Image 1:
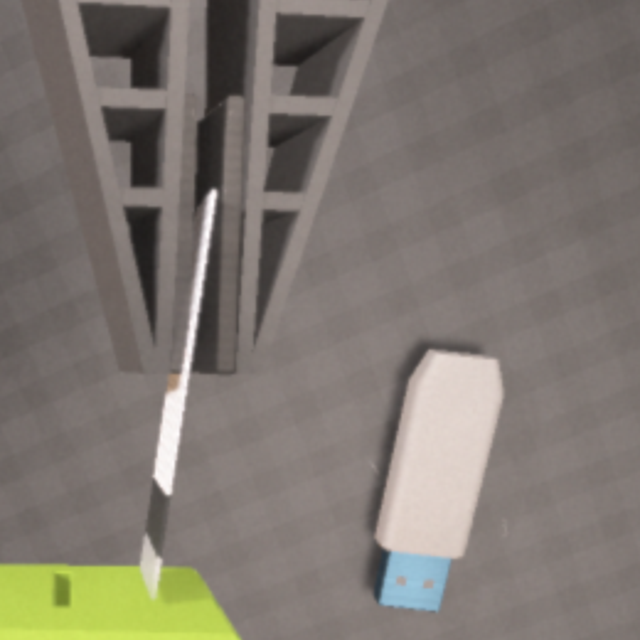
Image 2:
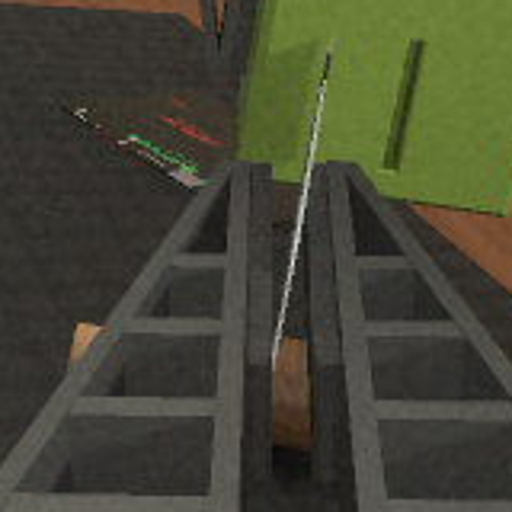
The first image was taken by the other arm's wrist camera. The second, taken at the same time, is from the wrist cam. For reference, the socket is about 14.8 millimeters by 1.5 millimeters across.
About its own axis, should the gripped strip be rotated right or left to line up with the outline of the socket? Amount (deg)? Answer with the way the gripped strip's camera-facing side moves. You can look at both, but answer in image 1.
0 degrees
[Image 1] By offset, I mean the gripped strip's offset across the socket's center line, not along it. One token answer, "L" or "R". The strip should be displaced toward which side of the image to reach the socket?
L
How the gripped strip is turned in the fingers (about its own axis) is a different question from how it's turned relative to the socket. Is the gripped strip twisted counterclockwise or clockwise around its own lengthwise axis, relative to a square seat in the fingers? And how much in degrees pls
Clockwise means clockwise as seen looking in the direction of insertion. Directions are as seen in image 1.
Clockwise, 10 degrees
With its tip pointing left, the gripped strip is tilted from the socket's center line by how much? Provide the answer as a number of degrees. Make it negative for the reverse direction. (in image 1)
7
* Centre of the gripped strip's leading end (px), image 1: [147, 582]
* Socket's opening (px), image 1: [62, 587]
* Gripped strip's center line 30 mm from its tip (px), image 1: [191, 282]
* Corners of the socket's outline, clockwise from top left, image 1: [55, 571], [69, 571], [70, 605], [54, 605]
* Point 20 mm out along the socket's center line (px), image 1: [65, 390]
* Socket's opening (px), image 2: [402, 108]
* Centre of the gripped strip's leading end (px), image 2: [320, 98]
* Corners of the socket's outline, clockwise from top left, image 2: [409, 41], [424, 43], [396, 172], [381, 170]
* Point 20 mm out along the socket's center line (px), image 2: [425, 218]
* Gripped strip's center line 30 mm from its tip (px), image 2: [290, 268]
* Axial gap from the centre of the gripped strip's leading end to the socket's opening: 0.7 mm
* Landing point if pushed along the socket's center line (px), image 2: [319, 94]
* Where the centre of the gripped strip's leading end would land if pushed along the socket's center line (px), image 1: [147, 588]
